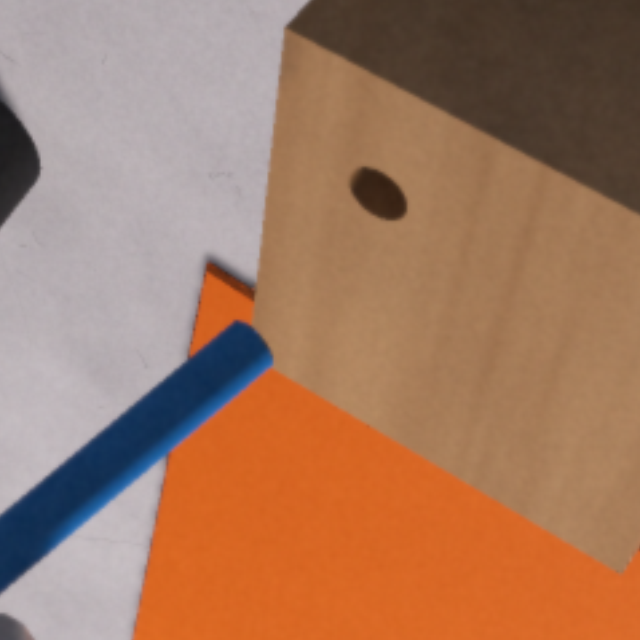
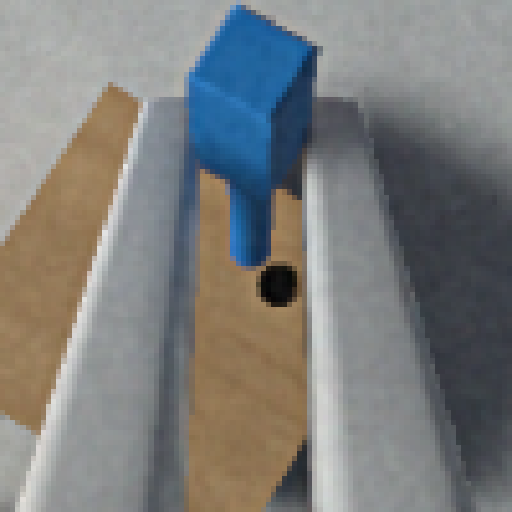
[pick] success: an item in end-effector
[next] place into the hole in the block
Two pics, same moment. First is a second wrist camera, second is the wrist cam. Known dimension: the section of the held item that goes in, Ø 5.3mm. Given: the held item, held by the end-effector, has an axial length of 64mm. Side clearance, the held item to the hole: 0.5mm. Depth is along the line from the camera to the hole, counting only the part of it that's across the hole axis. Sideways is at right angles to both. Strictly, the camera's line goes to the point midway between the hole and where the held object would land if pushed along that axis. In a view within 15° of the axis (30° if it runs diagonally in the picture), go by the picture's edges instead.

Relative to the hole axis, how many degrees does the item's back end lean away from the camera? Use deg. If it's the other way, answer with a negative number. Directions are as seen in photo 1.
12
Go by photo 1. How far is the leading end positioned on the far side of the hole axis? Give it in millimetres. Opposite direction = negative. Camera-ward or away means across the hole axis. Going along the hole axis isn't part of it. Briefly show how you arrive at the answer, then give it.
Leading end at (255, 341), hole at (378, 194)
Gap along the axis ≈ 16.7 mm
Pushed straight in, it lands at (353, 223)
Its miss has a component of 38.8 px away from the camera
Scale that way ≈ 6.24 px/mm
Offset = 38.8 / 6.24 = 6.2 mm
Answer: 6.2
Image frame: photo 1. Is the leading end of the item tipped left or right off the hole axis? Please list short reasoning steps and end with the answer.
Leading end at (255, 341)
20 mm back along its center line: (89, 480)
If it were straight, that would be at (126, 496)
The difference has a component of 39.4 px left
At about 11.48 px/mm, that's 39.4 / 11.48 = 3.4 mm
Its back end leans asin(3.4 / 20) = 10° that way, so its leading end points right
Answer: Right
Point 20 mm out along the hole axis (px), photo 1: (257, 338)
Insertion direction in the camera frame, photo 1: [0.58, -0.68, 0.46]
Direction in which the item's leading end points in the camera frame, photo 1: [0.74, -0.62, 0.26]
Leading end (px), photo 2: (251, 250)
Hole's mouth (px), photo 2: (279, 285)
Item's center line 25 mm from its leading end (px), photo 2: (251, 190)
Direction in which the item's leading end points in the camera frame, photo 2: [-0.11, 0.44, 0.89]
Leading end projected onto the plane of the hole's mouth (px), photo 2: (251, 251)
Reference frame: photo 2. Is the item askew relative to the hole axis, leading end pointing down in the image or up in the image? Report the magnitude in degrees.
15° down
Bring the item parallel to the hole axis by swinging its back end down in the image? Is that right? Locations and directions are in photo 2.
Yes
